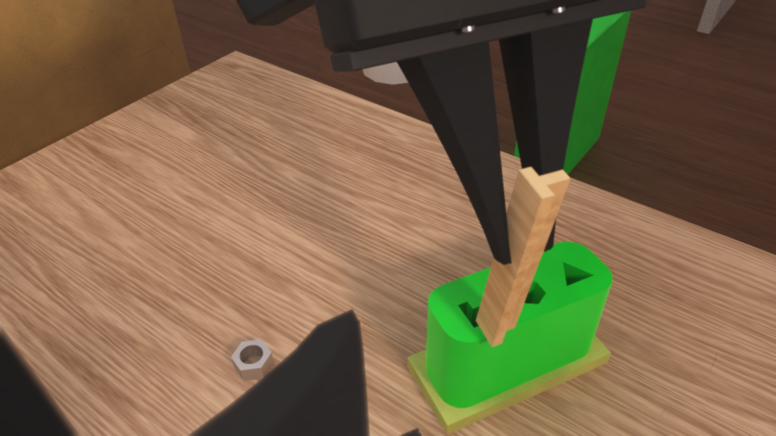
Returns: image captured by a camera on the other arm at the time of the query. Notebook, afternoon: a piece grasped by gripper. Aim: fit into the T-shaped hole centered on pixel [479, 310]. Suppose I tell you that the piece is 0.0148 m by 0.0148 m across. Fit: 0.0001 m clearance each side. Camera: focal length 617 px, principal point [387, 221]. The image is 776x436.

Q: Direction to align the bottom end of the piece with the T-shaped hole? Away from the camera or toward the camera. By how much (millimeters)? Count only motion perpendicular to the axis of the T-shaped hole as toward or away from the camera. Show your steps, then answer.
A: Bottom at [497, 329], T-shaped hole at [479, 310]
Gap along the axis ≈ 4.3 mm
Pushed straight in, it lands at [496, 335]
Its miss has a component of 21.0 px toward the camera
Scale that way ≈ 1.68 px/mm
Offset = 21.0 / 1.68 = 12.5 mm
=> 12.5 mm away
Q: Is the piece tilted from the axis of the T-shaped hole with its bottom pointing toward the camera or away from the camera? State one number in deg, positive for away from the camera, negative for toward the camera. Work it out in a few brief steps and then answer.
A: If it were straight, the piece would be seen about 39° from end-on
It's seen about 35° from end-on
Its tail end leans 39 - 35 = 4° toward the camera, so its bottom points away from the camera
=> 4
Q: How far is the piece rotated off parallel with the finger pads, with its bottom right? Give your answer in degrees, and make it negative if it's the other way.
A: -2
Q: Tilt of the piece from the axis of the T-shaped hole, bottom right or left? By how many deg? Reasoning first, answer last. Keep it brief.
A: Bottom at [497, 329]
50 mm back along its center line: [521, 258]
If it were straight, that would be at [510, 249]
The difference has a component of 12.1 px right
At about 2.6 px/mm, that's 12.1 / 2.6 = 4.7 mm
Its tail end leans asin(4.7 / 50) = 5° that way, so its bottom points left
=> 5° left
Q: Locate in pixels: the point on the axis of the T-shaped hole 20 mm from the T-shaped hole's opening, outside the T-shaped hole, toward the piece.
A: [483, 282]
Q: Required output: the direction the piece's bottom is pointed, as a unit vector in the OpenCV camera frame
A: [-0.06, 0.68, 0.73]
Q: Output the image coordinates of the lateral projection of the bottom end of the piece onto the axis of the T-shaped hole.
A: [480, 304]
